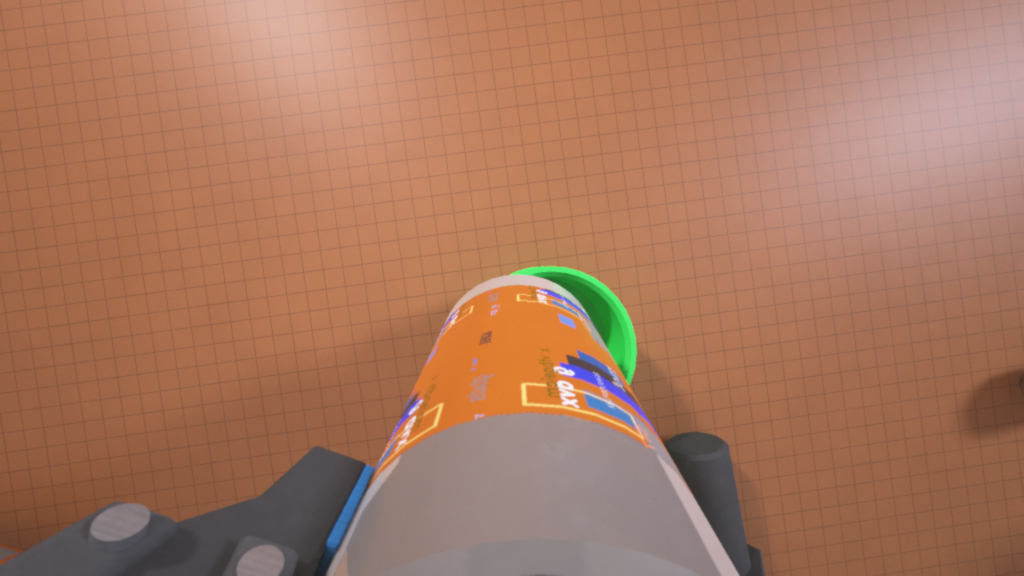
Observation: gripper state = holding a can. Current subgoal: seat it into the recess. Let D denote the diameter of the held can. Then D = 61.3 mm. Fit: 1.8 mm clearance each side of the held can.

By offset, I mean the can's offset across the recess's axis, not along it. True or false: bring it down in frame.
True
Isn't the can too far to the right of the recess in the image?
No
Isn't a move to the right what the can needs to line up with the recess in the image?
Yes
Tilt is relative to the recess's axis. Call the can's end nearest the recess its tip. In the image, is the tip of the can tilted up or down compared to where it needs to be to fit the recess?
up
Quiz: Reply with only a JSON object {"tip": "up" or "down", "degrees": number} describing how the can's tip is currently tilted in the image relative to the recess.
{"tip": "up", "degrees": 15}
